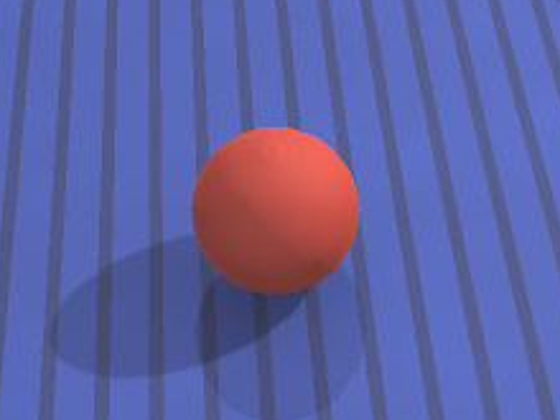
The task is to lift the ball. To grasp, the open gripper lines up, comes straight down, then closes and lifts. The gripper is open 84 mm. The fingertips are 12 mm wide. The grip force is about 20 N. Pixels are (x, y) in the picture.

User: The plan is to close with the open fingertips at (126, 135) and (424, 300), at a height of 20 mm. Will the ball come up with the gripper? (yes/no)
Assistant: yes
